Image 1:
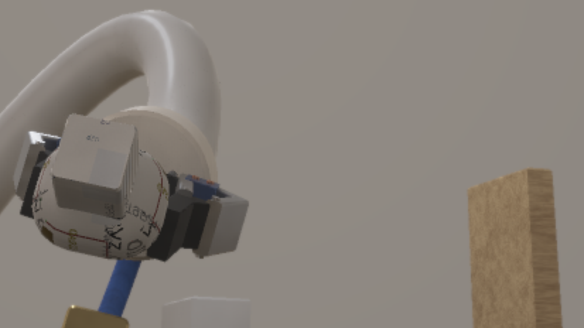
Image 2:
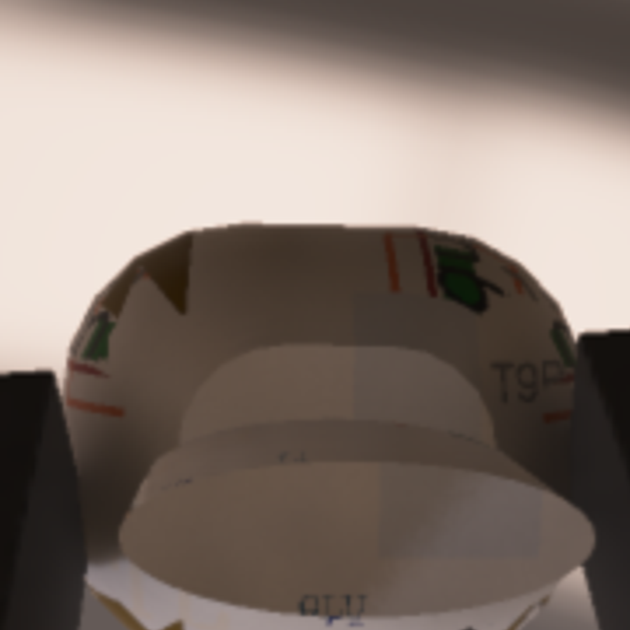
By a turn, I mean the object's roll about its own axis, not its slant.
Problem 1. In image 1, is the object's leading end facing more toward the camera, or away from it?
toward
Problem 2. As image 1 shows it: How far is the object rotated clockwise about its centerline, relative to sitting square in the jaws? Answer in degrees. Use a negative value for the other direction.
-5
